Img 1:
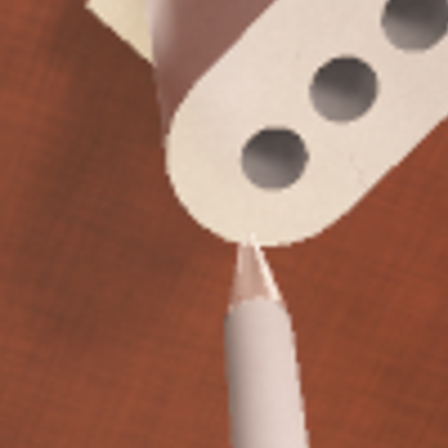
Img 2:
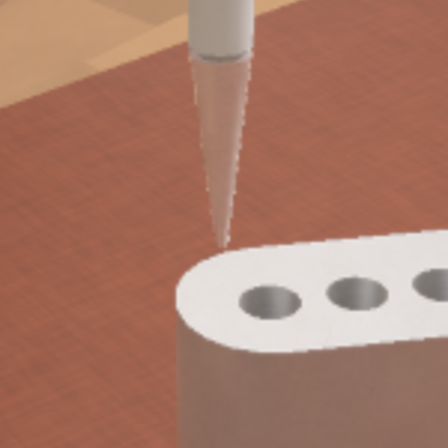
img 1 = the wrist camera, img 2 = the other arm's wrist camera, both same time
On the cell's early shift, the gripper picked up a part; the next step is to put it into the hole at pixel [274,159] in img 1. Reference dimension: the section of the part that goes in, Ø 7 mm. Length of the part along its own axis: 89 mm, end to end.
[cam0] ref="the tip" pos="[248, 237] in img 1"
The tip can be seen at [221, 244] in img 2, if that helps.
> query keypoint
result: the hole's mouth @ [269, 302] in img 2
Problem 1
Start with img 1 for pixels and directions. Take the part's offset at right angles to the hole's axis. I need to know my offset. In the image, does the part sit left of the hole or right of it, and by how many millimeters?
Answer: Left of it, 5 mm
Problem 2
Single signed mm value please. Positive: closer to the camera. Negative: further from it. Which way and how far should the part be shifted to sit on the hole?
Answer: 4
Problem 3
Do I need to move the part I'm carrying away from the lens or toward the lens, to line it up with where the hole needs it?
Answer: I need to move it toward the lens.
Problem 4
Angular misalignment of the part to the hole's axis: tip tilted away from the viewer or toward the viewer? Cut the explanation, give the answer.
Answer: away
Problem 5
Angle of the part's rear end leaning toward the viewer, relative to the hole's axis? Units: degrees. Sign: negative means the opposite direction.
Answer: 3
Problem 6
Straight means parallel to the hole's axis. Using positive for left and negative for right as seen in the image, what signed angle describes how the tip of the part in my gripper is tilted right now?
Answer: -2°
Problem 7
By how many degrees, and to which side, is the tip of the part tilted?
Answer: 2° to the right
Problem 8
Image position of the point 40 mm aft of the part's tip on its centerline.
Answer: [265, 403]
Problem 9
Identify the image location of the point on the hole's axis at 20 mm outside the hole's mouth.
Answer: [293, 236]
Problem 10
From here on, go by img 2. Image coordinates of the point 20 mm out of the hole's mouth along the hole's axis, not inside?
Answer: [275, 152]
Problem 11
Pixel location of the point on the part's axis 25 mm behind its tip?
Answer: [220, 33]
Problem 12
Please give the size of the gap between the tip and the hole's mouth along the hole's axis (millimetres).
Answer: 9 mm
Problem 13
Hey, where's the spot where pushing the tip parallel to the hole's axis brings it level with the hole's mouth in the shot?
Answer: [220, 311]
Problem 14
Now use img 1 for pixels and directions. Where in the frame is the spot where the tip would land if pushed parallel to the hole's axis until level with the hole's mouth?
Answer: [240, 202]
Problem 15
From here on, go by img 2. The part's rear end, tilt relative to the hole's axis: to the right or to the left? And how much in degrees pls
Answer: left, 1°
